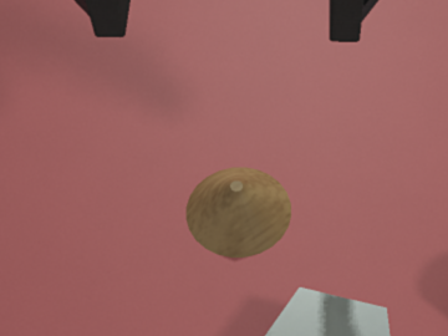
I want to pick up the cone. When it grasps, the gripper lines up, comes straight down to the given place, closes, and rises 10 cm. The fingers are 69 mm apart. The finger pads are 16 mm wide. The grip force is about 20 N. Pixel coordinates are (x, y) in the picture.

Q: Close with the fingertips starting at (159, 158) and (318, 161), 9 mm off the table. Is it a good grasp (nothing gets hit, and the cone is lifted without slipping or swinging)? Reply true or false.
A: false
